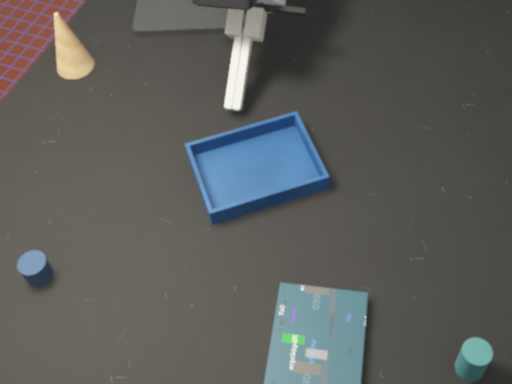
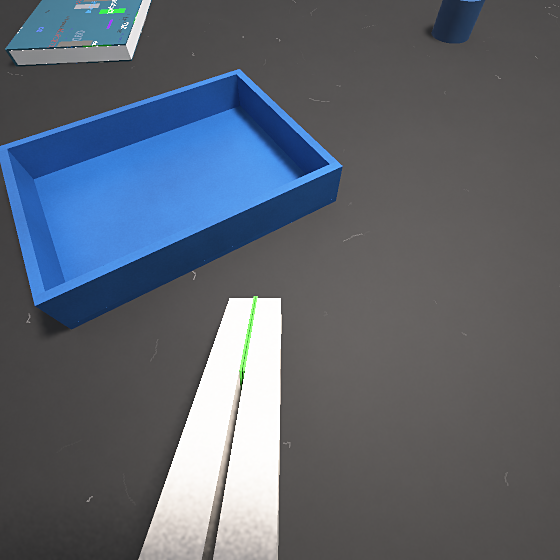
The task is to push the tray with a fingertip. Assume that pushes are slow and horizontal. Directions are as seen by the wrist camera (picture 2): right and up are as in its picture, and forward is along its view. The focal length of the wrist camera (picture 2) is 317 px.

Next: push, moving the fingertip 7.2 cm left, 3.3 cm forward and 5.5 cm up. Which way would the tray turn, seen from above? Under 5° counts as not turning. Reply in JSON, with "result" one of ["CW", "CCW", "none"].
{"result": "CW"}

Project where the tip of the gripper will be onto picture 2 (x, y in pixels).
(106, 185)

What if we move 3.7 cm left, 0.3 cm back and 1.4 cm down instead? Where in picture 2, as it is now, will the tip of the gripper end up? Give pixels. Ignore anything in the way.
(149, 352)
